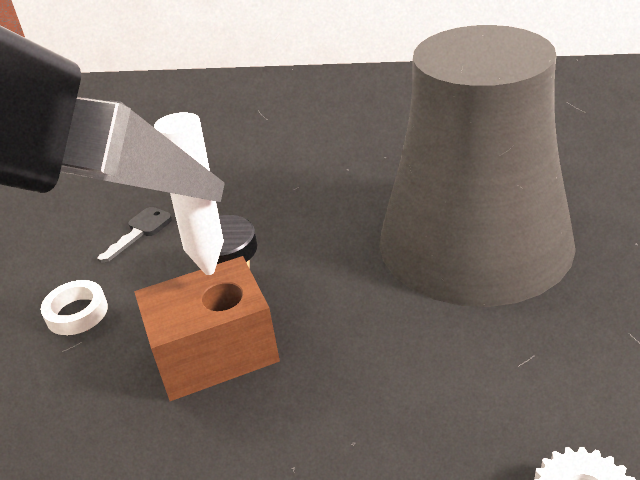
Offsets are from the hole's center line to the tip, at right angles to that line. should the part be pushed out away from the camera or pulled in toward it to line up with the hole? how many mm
pulled in toward the camera, 6 mm

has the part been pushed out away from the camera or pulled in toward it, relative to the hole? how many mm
pushed out away from the camera, 6 mm

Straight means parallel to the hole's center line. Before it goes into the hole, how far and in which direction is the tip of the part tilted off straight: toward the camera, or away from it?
2.5° toward the camera

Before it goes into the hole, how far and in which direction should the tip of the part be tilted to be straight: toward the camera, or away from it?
2.5° away from the camera

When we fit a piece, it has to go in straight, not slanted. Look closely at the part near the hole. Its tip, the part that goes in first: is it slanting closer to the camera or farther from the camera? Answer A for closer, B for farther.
A

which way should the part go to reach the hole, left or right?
right

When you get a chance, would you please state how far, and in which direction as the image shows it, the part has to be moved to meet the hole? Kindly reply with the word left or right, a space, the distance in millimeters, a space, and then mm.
right 3 mm

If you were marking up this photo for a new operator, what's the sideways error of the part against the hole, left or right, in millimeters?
Left, 3 mm

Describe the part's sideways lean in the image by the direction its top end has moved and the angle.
Right, 1.7°

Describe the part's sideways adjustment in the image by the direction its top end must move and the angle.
Left, 1.7°

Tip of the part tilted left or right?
Left
